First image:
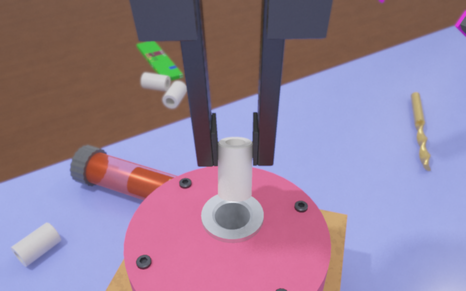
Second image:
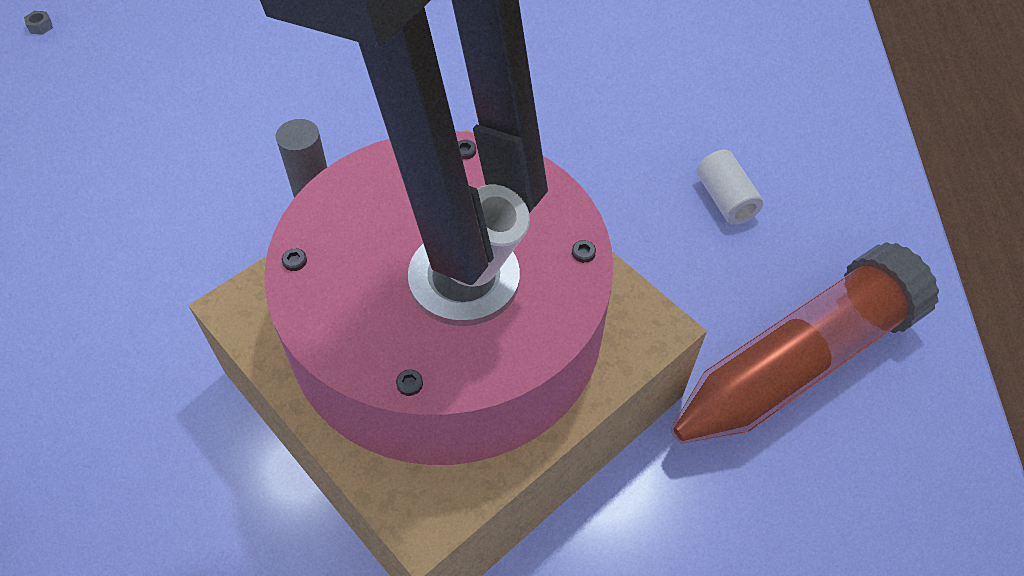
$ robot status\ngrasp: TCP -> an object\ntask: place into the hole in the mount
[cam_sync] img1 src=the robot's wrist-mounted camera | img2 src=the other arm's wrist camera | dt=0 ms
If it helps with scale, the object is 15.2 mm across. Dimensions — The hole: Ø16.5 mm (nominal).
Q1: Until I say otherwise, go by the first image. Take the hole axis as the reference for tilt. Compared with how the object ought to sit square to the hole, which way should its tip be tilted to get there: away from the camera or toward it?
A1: Away from the camera

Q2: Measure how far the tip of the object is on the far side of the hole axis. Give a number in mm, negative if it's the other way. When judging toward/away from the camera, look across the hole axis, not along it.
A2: 3.0

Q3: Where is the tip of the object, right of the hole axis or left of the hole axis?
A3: Right
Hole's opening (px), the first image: (232, 213)
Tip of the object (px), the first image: (234, 194)
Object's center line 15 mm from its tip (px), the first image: (235, 163)
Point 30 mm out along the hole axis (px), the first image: (231, 166)
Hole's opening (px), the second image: (463, 272)
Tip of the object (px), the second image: (469, 257)
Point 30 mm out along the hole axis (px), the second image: (459, 198)
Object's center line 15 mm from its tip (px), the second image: (485, 232)
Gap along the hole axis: 10.2 mm
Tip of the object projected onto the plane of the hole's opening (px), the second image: (470, 280)
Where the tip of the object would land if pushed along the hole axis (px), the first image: (234, 209)

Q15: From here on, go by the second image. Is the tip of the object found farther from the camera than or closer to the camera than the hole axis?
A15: Closer
